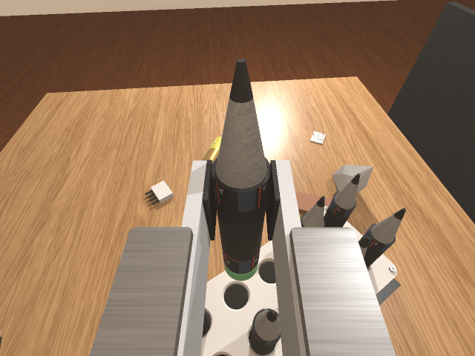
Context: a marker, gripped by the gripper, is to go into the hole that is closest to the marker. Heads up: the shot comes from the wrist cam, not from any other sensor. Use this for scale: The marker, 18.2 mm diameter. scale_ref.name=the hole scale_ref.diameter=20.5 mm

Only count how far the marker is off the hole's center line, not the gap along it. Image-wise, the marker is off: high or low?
Low
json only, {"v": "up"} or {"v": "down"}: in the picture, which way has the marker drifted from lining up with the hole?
{"v": "down"}
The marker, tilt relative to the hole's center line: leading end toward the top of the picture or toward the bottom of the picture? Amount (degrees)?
0 degrees
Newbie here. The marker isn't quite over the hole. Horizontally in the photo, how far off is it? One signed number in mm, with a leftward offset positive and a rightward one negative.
-4.0 mm
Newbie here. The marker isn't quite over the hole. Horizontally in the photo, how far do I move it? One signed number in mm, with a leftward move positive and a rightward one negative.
+4.0 mm
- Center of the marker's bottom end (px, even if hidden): (241, 264)
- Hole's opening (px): (236, 295)
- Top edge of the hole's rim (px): (236, 282)
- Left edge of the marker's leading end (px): (226, 264)
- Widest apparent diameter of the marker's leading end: 30 px
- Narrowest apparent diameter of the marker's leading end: 29 px
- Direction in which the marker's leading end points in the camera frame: [0.01, 0.65, 0.76]
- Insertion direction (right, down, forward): [0.01, 0.65, 0.76]
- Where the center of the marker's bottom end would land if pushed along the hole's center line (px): (241, 304)
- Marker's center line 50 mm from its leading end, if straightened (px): (240, 215)
